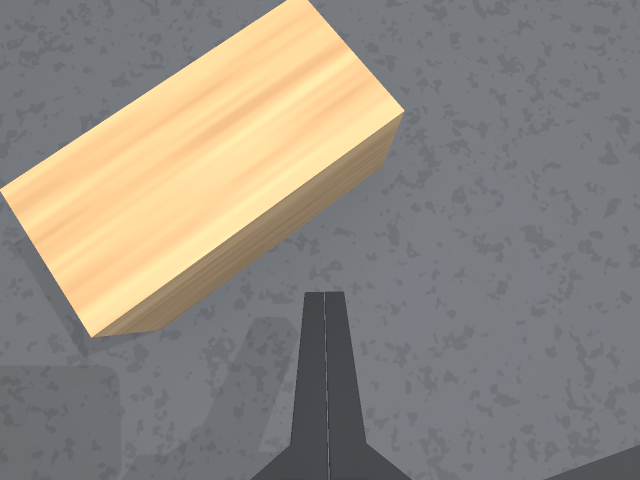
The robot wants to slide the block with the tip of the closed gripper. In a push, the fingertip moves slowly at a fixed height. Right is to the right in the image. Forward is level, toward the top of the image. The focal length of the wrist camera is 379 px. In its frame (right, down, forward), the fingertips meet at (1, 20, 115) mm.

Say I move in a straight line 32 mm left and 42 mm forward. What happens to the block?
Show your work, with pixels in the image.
The push goes from (324, 305) to (226, 174).
In the image, it goes mostly up.
The center of mass is at (224, 176). Projected to the push's height, it's at (216, 165).
The push's line passes through the center of mass.
Pushing up, through the center of mass, slides it with almost no turn.
Answer: It slides along with almost no turn.
